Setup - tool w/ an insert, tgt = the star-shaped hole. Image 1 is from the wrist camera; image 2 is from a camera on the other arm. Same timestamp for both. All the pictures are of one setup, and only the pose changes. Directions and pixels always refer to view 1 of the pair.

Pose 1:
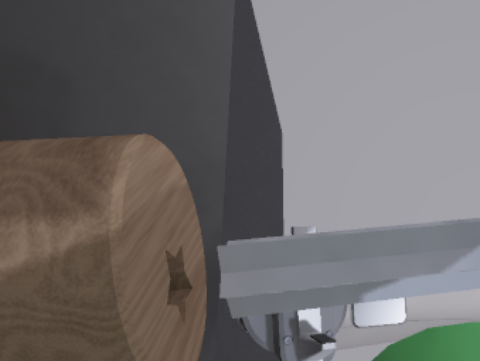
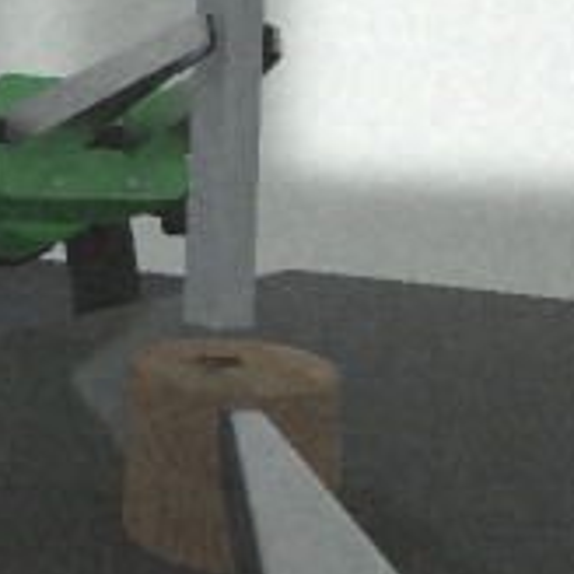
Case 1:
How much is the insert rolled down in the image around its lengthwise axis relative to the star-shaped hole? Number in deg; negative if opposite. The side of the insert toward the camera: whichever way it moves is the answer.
0

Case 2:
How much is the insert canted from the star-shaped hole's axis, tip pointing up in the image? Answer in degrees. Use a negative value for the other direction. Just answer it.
0

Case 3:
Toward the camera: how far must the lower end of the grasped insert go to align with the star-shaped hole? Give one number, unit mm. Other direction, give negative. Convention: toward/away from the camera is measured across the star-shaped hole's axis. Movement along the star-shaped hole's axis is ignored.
0.0
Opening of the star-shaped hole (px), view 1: (178, 282)
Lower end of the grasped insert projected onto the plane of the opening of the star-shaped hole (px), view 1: (178, 282)

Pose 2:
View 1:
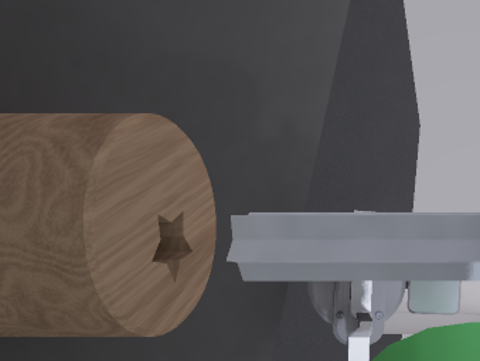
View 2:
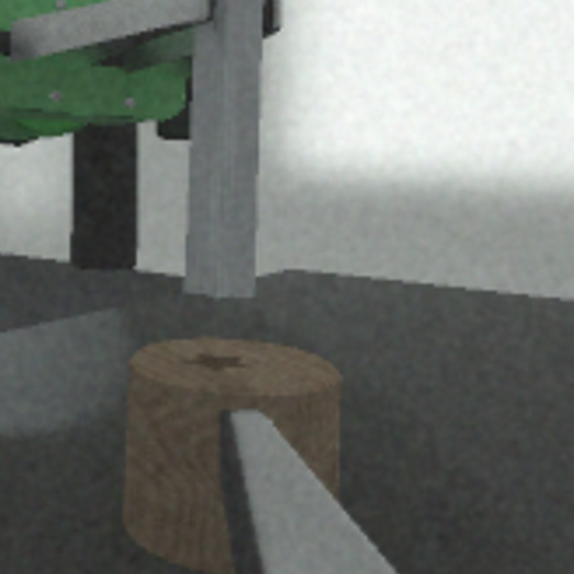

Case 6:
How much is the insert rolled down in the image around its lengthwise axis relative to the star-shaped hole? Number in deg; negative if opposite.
0

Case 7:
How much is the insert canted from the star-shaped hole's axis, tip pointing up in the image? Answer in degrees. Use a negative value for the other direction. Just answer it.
0

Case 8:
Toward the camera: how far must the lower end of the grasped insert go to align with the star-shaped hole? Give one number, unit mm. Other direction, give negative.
0.0
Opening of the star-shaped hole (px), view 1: (172, 244)
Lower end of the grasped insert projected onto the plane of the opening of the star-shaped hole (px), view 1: (172, 244)

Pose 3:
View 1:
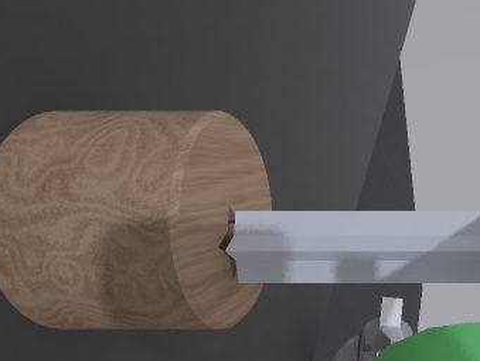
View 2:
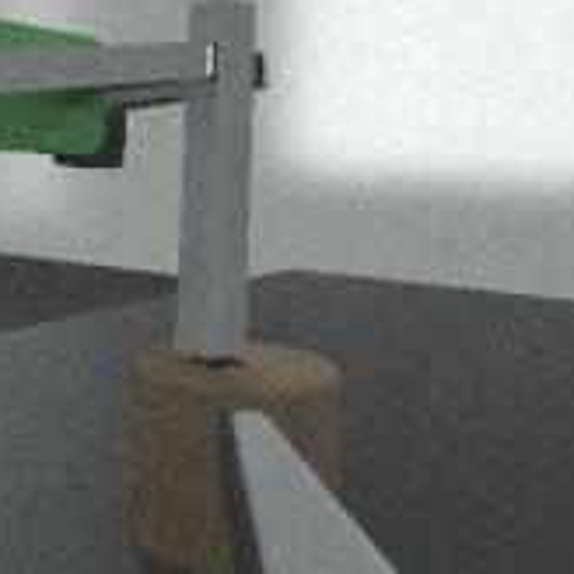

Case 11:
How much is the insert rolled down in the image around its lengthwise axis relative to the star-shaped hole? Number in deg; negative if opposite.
-1

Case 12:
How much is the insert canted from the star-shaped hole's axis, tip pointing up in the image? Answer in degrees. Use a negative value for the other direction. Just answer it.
0

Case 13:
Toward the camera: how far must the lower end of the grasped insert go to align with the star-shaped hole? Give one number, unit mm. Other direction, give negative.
-2.1
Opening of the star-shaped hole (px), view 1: (236, 241)
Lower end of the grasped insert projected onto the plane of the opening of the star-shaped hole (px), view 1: (233, 245)

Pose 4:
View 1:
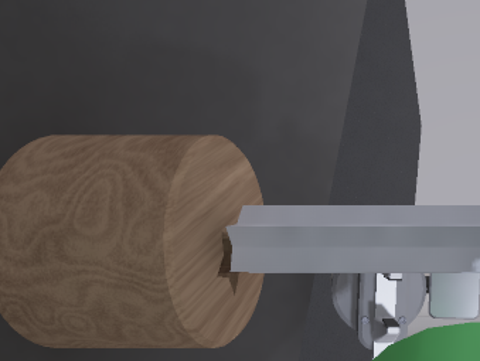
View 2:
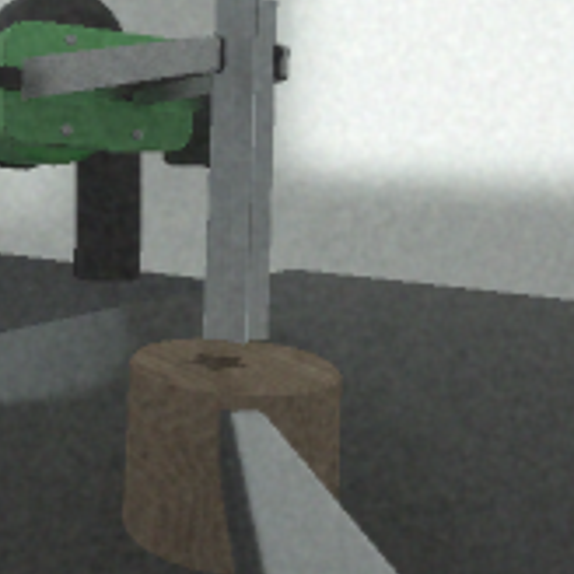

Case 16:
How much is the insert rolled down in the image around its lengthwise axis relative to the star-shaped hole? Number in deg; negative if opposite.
+25

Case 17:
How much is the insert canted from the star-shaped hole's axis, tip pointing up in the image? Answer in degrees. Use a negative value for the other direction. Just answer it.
0

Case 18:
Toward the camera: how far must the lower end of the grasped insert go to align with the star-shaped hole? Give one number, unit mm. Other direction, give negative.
-7.9
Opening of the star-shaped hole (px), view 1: (233, 258)
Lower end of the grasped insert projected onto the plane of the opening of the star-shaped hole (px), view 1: (220, 242)
